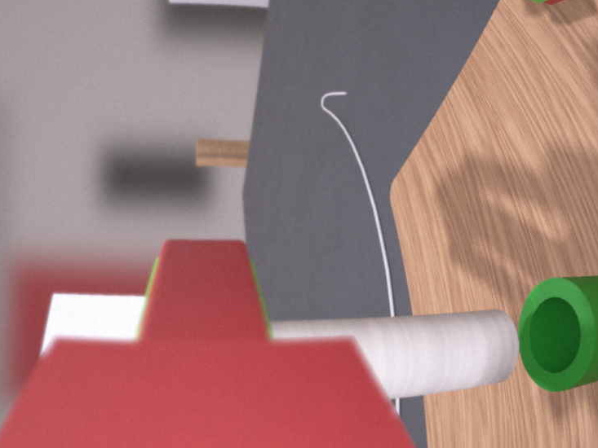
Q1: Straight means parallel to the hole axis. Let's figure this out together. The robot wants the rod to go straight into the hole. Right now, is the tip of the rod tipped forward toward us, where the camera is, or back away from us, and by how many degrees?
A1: Forward toward us, 2 degrees.

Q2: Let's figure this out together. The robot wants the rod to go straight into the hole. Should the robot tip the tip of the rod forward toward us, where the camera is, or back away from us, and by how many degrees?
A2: Back away from us, 2 degrees.

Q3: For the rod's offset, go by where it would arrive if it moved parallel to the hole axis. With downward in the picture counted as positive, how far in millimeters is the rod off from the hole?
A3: +0.8 mm

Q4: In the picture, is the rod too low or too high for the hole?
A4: It's too low in the picture.

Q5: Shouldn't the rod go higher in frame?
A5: Yes

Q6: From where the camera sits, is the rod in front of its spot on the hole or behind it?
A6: behind
